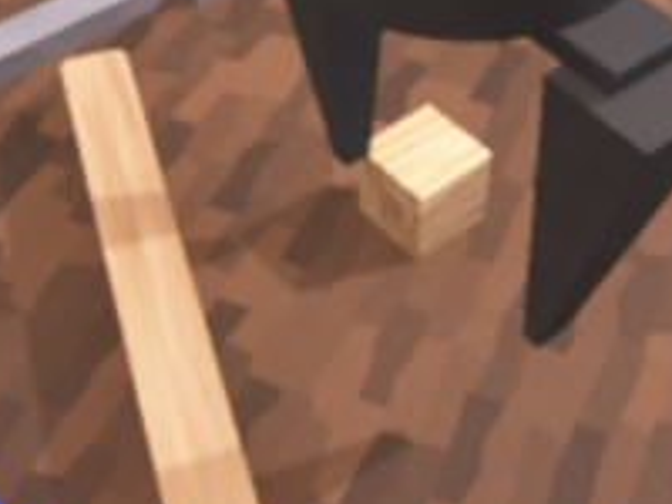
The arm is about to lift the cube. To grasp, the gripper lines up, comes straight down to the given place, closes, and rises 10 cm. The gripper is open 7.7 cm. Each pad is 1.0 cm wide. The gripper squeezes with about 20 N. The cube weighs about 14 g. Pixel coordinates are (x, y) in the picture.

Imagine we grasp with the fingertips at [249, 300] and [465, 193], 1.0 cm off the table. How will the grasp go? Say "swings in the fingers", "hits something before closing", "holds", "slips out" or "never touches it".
hits something before closing
